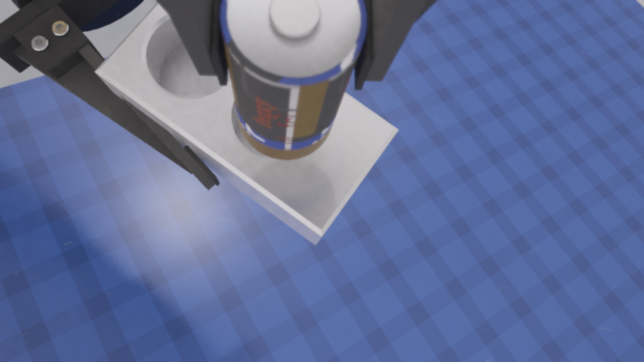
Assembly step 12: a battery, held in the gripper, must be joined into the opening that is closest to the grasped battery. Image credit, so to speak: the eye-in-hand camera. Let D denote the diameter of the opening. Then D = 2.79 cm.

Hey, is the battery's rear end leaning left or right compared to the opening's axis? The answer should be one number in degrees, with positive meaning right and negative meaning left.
2
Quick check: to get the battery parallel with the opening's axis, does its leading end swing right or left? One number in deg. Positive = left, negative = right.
-2
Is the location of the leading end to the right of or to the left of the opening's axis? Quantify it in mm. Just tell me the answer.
Right, 2.6 mm
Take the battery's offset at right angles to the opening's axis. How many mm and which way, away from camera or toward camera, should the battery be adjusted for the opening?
5.6 mm away from the camera.
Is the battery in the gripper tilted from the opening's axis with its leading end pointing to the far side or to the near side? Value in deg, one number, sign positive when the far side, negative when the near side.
-1
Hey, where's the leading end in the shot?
(286, 114)
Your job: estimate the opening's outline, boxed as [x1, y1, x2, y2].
[230, 71, 322, 158]
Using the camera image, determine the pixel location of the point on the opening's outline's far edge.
(275, 71)
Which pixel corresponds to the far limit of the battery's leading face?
(284, 70)
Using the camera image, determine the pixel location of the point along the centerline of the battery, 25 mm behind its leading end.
(289, 75)
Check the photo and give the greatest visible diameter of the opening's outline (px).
92 px
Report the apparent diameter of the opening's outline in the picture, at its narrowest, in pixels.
86 px
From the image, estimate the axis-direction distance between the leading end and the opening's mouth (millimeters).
15.6 mm
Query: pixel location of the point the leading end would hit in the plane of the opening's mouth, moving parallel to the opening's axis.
(286, 131)
